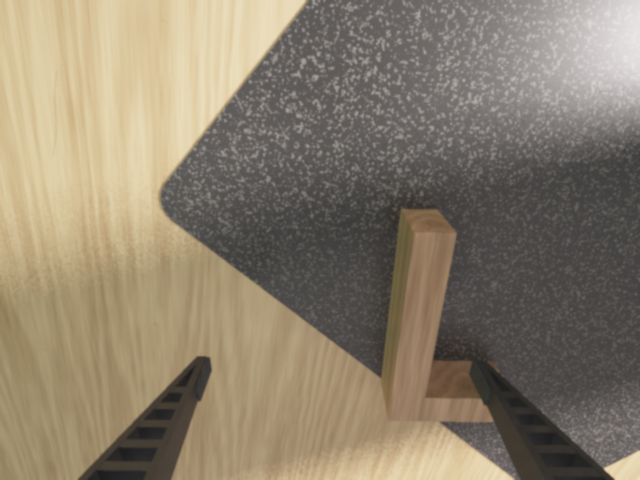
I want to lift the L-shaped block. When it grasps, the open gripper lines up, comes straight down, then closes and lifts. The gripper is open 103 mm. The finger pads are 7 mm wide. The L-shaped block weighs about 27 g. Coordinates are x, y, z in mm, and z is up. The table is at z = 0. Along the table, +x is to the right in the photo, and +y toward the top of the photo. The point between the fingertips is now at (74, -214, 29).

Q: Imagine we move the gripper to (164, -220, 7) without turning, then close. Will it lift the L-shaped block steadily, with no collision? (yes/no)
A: no

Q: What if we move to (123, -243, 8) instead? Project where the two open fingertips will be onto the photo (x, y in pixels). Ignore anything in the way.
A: (332, 378) and (545, 381)

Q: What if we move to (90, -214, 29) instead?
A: (253, 363) and (512, 367)

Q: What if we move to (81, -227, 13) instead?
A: (240, 359) and (468, 362)

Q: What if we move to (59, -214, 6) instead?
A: (194, 325) and (420, 329)
